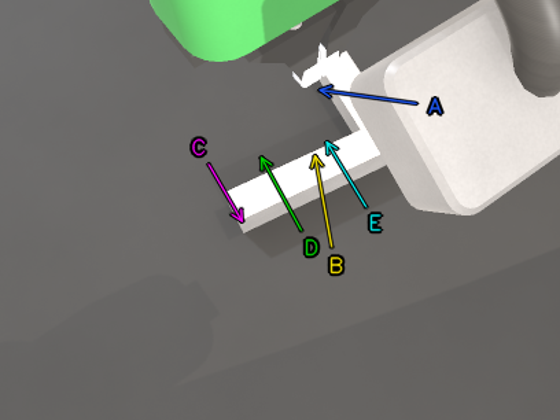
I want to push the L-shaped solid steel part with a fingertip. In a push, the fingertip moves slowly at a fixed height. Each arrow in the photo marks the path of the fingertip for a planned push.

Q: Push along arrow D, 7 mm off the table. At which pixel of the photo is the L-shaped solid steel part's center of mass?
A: (330, 146)

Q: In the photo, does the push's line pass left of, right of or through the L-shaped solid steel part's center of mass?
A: Left of it

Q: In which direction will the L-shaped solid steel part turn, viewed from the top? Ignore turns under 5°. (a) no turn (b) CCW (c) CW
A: c
